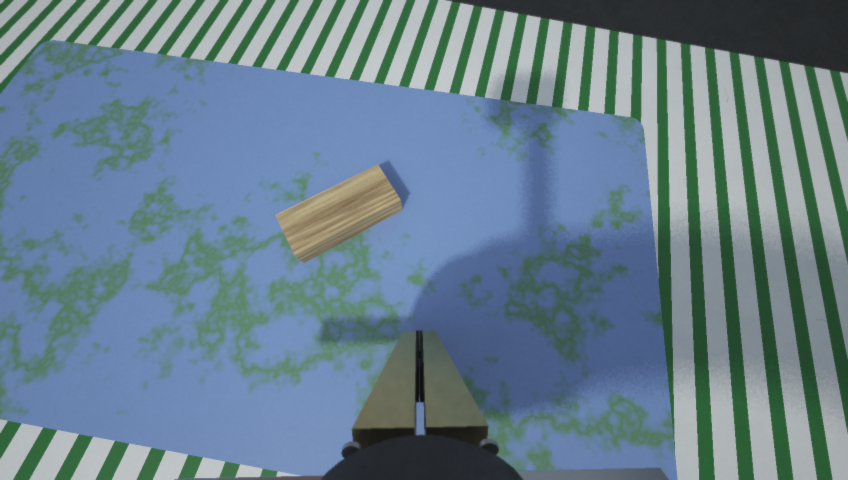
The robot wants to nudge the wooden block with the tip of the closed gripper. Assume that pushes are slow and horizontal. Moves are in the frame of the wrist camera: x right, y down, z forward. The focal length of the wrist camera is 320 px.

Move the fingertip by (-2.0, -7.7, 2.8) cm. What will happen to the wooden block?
It slides, and turns counterclockwise by about 30° (seen from above).
